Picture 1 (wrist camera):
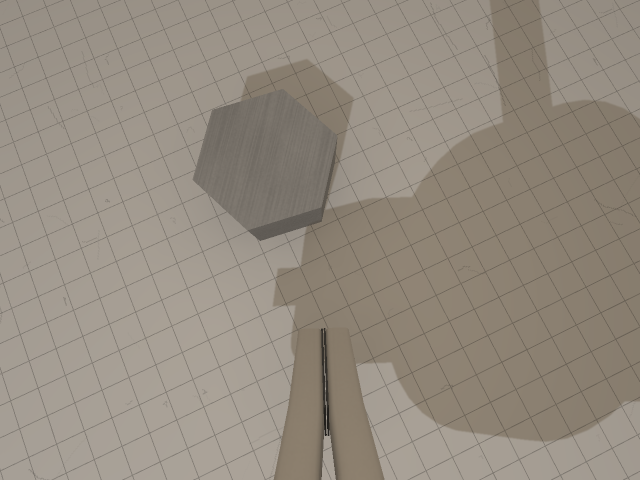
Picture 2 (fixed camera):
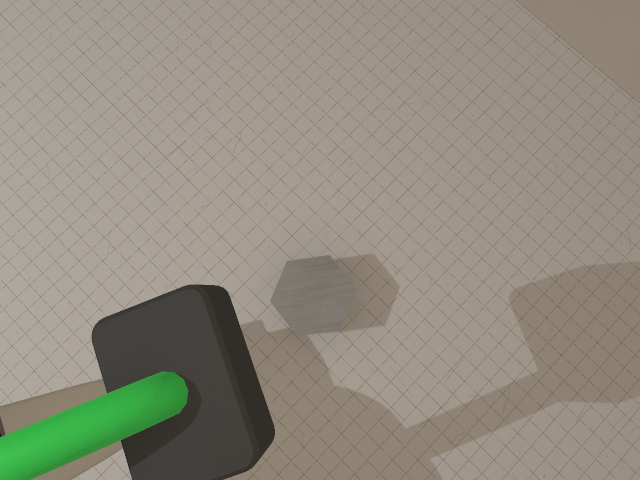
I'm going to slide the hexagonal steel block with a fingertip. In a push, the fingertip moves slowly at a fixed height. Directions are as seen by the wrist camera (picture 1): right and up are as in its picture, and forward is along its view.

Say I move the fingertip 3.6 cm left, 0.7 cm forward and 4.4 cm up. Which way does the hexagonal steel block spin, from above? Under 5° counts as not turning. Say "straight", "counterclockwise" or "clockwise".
clockwise
